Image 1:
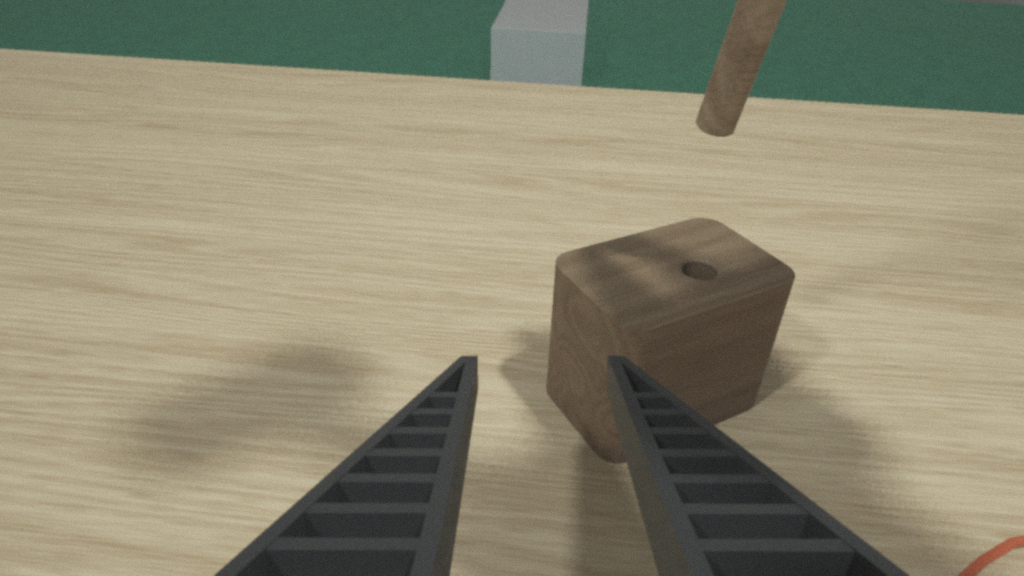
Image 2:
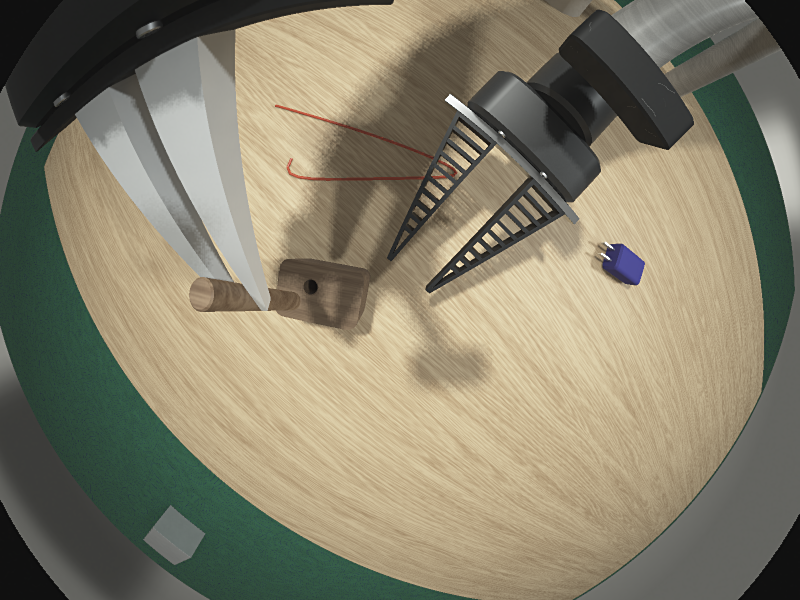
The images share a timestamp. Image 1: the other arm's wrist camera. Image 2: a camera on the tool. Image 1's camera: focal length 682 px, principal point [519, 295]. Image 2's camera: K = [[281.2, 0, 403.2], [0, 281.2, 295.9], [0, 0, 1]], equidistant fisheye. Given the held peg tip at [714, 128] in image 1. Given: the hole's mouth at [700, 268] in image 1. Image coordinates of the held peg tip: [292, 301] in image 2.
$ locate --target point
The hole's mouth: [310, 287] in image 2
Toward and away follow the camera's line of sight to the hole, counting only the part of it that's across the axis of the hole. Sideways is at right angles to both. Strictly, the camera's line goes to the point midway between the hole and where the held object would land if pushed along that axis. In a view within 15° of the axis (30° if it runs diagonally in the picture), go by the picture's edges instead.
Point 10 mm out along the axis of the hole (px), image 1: [706, 240]
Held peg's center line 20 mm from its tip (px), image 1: [741, 55]
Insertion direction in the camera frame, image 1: [-0.03, 0.82, 0.57]
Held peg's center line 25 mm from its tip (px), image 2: [275, 299]
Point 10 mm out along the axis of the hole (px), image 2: [305, 288]
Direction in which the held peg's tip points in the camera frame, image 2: [-0.04, 0.04, 1.00]
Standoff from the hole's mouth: 43.5 mm
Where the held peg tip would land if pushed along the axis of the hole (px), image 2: [313, 292]
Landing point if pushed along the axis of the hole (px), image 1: [685, 266]

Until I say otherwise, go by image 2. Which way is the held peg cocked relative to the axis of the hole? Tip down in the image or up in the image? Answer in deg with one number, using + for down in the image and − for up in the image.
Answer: 9.3

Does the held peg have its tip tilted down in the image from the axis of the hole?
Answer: Yes

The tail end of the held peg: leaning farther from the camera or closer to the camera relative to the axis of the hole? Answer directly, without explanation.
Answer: Closer

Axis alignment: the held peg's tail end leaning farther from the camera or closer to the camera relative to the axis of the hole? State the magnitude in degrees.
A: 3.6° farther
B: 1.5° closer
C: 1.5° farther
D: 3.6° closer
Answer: D

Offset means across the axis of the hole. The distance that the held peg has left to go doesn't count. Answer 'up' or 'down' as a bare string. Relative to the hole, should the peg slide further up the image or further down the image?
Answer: up

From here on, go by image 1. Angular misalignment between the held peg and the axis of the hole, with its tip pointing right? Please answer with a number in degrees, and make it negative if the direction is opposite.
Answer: -8.3

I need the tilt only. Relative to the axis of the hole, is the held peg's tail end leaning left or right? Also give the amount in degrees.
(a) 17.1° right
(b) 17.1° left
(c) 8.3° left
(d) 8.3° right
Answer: d
